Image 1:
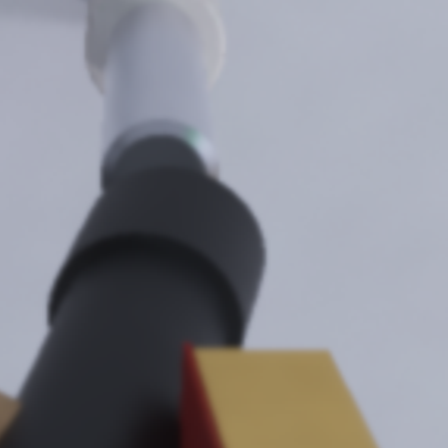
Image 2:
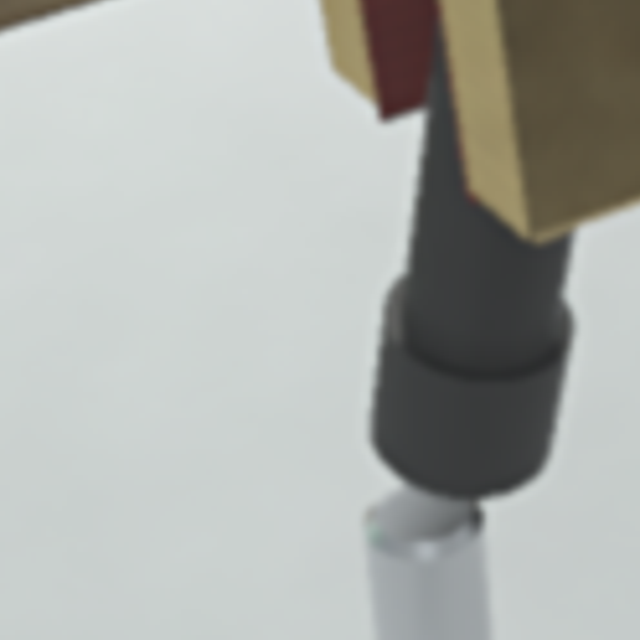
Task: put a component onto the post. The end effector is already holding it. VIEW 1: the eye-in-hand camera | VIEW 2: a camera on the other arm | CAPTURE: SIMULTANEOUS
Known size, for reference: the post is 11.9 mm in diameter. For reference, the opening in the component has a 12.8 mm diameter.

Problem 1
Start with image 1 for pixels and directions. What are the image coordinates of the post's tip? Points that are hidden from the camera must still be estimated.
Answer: (159, 181)

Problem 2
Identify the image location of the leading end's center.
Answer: (173, 251)

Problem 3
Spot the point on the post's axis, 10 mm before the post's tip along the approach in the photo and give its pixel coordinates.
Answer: (161, 213)

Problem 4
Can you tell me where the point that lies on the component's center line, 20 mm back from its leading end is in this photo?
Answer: (134, 348)

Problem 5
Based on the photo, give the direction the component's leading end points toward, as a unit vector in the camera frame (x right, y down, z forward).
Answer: [0.26, -0.51, 0.82]

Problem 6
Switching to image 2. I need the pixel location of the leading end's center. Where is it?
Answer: (460, 435)

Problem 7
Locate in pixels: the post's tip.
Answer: (422, 510)

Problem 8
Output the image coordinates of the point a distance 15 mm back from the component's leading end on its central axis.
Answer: (479, 318)

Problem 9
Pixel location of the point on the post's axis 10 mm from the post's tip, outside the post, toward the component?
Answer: (415, 426)

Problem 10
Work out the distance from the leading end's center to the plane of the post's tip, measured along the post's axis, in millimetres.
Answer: 6.0

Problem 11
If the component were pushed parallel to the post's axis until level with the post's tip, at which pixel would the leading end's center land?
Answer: (464, 485)

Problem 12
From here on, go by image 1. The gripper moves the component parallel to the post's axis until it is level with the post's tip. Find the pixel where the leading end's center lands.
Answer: (171, 231)

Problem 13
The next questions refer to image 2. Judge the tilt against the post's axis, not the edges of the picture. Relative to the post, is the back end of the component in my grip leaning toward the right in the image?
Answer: Yes

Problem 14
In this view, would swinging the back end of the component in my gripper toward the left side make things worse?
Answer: No

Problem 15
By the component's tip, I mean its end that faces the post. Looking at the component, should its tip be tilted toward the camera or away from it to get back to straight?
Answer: toward

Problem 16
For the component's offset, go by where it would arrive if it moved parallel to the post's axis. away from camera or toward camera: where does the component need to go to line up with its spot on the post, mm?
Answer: toward camera, 3.3 mm

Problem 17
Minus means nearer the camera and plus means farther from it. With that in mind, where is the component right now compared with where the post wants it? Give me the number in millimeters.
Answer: +3.3 mm

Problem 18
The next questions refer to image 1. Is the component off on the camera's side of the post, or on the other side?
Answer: the other side

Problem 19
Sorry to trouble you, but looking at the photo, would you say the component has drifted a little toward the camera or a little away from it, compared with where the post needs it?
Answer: away
